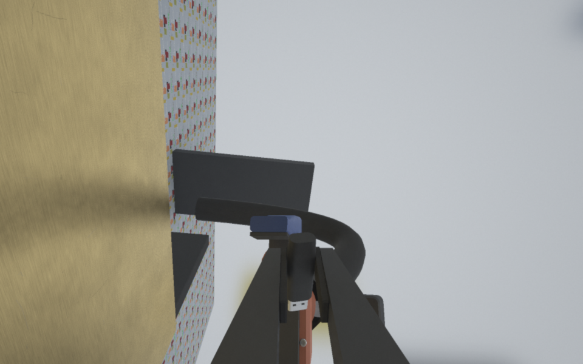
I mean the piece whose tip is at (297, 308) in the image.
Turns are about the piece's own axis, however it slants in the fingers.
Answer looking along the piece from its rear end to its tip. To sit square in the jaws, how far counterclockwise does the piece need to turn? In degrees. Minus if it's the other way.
-12
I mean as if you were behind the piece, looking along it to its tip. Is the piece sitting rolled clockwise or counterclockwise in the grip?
Counterclockwise
